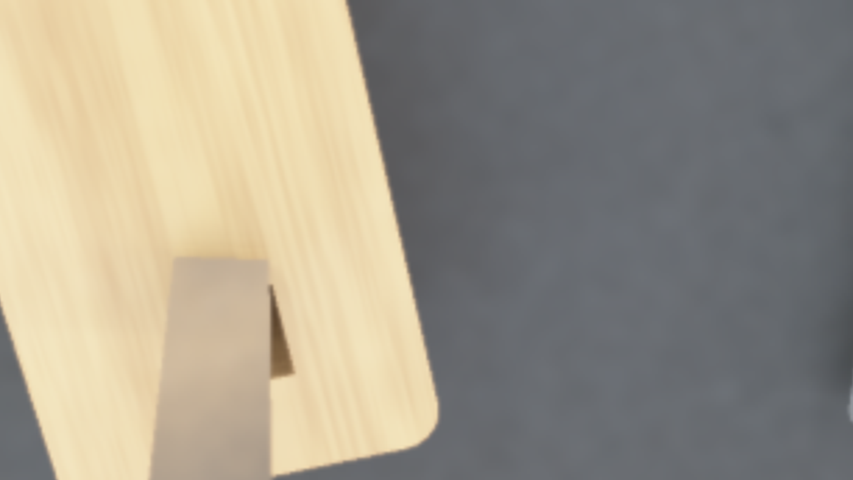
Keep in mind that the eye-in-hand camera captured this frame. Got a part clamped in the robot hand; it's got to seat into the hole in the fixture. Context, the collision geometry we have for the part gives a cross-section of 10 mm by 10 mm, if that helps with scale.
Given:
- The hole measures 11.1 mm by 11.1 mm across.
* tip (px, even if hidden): [220, 299]
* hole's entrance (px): [233, 340]
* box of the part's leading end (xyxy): [176, 258, 264, 339]
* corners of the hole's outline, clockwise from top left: [170, 306], [272, 284], [295, 374], [195, 395]
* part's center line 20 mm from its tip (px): [215, 393]
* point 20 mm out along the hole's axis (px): [237, 440]
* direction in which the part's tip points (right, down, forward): [0.06, -0.33, 0.94]
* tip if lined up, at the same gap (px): [233, 345]
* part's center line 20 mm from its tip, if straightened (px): [222, 396]
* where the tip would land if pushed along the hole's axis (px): [220, 294]
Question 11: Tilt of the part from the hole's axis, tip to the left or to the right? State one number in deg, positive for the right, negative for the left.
2
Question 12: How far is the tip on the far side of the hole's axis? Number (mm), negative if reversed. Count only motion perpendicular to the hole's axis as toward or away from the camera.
-6
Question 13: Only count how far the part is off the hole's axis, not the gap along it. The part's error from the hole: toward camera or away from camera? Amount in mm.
Toward camera, 6 mm.
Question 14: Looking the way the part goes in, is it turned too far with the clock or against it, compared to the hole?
With it
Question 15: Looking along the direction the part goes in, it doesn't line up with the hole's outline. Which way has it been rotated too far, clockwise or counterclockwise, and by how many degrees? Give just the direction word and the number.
clockwise 15
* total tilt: 2 degrees
